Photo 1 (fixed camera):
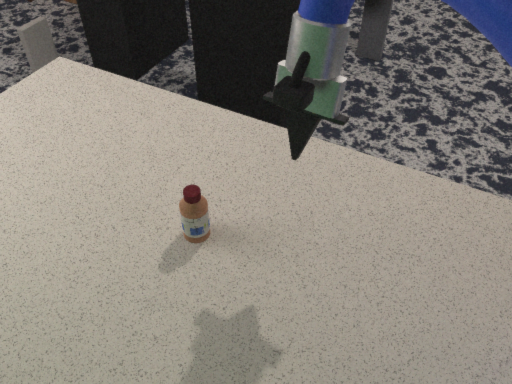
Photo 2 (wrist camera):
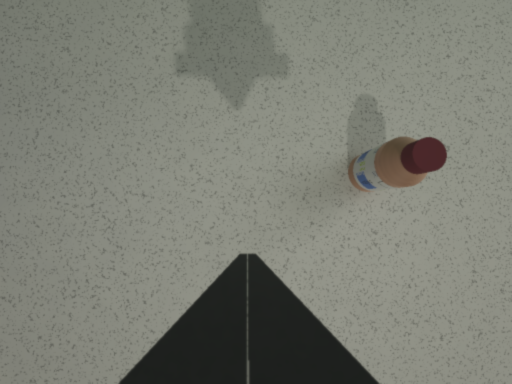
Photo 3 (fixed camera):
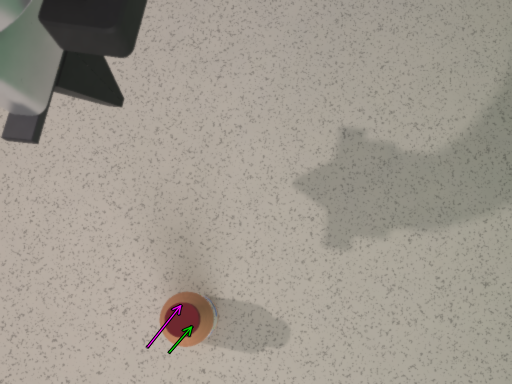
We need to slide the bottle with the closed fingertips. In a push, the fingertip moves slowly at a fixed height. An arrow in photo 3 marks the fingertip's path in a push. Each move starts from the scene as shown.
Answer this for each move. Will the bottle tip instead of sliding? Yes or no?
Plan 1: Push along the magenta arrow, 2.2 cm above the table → No
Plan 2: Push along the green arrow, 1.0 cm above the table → No
